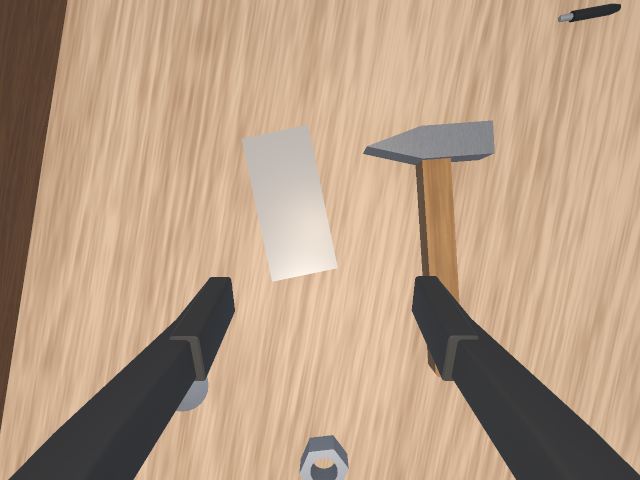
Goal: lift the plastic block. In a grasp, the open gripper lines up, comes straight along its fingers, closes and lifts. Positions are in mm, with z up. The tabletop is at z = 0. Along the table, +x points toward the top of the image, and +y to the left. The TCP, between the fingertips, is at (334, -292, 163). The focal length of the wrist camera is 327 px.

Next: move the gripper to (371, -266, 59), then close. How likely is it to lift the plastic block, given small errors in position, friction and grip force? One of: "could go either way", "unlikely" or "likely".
likely

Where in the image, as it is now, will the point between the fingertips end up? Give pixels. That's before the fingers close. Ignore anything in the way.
(287, 218)
